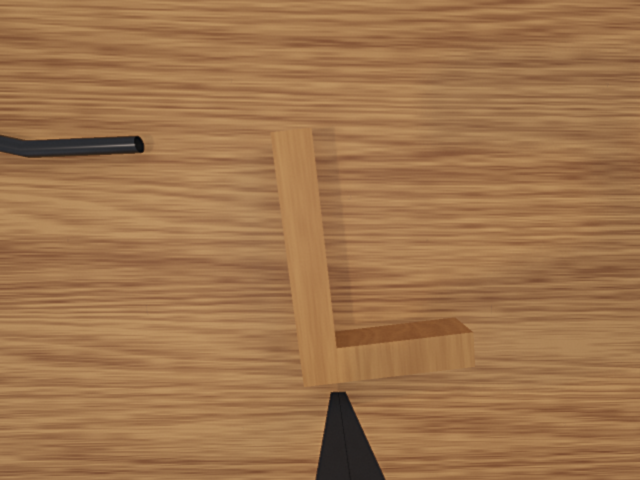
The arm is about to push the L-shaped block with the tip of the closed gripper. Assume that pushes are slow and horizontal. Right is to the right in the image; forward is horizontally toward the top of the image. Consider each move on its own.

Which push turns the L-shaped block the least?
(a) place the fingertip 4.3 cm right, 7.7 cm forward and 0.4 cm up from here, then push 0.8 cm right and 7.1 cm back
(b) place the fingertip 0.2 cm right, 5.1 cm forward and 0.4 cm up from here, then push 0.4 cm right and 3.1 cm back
(b)

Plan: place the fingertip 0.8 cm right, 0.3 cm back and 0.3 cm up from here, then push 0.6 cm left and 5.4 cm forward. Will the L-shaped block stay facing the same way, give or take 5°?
Yes.

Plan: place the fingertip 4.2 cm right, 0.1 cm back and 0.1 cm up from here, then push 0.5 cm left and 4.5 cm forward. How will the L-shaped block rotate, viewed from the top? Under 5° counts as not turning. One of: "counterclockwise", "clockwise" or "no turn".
counterclockwise
